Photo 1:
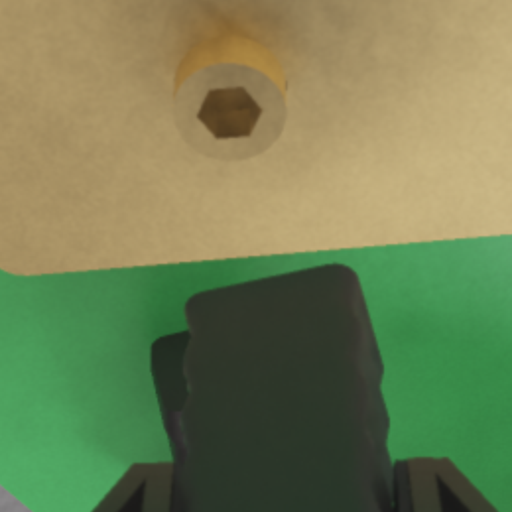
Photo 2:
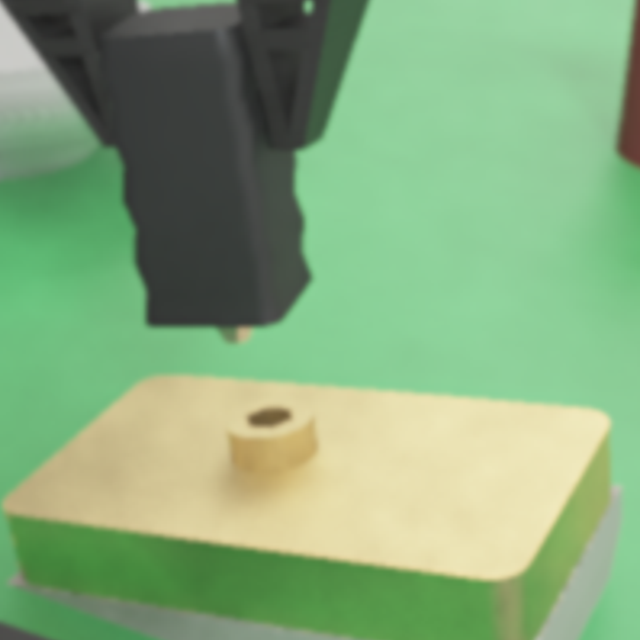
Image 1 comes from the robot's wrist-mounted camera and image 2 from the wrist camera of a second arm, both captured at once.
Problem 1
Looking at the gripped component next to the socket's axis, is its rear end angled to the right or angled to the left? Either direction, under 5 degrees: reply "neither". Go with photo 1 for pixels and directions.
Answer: neither

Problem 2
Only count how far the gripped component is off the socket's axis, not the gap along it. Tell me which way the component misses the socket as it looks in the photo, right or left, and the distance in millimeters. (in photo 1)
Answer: Right, 6.3 millimeters

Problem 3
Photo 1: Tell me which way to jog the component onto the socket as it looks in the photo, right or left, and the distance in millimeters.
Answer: Left, 6.3 millimeters

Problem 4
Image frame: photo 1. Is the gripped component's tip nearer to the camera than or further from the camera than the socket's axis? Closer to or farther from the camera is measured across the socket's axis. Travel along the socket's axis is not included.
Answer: further

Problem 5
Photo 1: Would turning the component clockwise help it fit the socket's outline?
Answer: Yes.

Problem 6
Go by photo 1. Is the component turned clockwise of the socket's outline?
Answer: No.
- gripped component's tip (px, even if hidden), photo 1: (284, 306)
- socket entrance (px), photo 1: (229, 113)
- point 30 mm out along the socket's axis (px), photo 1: (224, 281)
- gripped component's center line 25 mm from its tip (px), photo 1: (291, 470)
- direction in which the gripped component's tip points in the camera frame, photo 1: [-0.03, -0.71, 0.70]
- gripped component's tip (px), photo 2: (236, 339)
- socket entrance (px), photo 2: (269, 417)
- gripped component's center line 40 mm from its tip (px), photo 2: (189, 45)
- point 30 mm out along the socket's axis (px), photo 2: (237, 224)
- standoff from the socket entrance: 18.8 mm
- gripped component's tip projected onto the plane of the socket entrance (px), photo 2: (257, 463)
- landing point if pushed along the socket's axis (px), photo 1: (283, 205)
